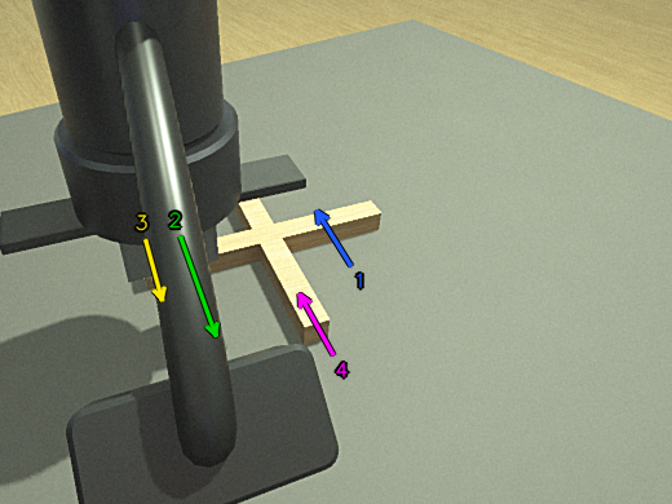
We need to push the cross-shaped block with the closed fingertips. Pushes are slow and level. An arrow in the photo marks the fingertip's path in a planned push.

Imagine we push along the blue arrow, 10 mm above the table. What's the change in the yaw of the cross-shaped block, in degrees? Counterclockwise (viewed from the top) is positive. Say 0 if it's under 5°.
19
